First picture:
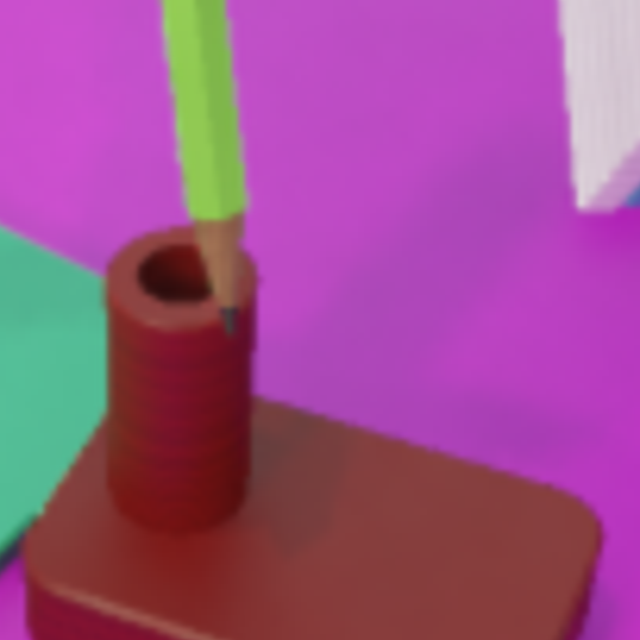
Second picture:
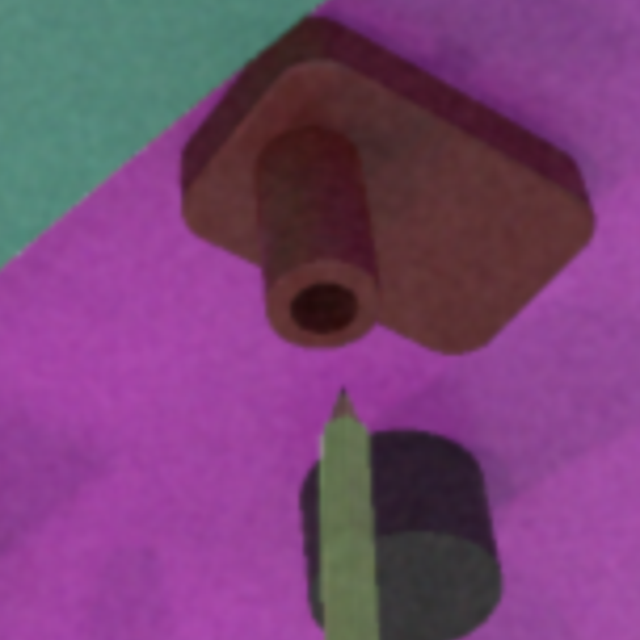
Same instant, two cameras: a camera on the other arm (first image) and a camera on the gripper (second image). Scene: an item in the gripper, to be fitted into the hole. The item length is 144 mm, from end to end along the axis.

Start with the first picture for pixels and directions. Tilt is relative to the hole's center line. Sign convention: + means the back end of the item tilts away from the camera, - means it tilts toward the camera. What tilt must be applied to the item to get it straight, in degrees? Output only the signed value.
-16

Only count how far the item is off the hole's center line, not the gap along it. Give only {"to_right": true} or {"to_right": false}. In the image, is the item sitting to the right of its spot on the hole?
{"to_right": true}

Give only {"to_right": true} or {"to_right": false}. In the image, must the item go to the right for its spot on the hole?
{"to_right": false}

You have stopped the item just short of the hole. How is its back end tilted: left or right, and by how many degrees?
Left, 8°

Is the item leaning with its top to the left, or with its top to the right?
Top to the left

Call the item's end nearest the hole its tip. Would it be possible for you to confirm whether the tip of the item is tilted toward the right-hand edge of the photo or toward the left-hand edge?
It is tilted toward the right-hand edge.

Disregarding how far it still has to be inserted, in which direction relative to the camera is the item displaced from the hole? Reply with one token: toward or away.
toward
